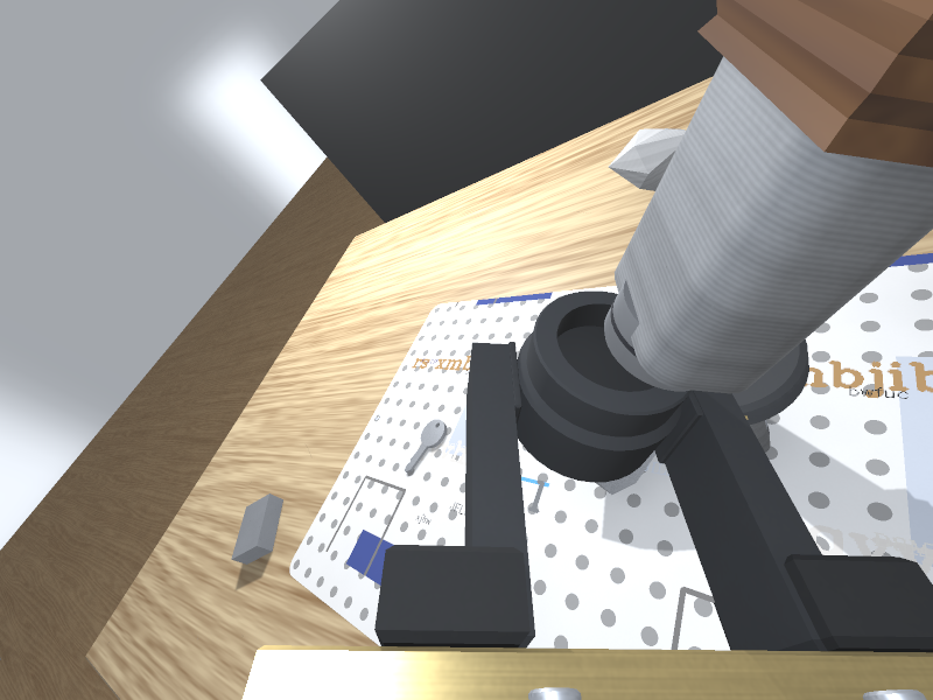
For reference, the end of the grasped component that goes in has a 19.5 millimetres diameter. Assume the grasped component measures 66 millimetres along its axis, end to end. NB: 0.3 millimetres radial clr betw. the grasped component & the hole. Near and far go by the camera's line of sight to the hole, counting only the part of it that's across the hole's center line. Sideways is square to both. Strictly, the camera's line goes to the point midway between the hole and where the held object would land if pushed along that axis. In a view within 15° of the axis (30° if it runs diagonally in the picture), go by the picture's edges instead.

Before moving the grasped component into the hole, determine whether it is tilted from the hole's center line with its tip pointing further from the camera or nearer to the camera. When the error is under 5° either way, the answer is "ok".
ok
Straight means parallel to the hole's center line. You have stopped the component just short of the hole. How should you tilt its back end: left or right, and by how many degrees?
Left, 3°
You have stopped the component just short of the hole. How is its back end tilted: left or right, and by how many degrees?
Right, 3°
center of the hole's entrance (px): [614, 343]
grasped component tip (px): [659, 344]
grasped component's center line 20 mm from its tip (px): [730, 248]
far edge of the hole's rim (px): [633, 312]
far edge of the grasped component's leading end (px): [674, 313]
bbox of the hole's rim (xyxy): [556, 303, 672, 391]
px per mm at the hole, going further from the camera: 4.0
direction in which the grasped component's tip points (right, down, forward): [-0.12, 0.63, 0.77]
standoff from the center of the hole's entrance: 3 mm
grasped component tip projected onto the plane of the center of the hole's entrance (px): [652, 354]
